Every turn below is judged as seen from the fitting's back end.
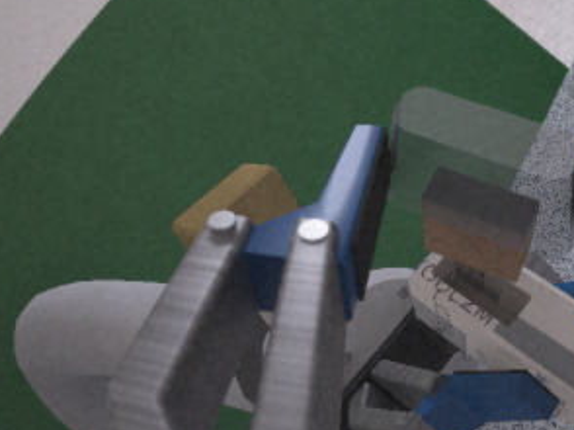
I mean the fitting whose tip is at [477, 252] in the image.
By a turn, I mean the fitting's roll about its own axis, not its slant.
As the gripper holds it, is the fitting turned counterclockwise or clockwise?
clockwise
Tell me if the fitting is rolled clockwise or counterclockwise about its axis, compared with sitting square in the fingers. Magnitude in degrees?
20 degrees clockwise
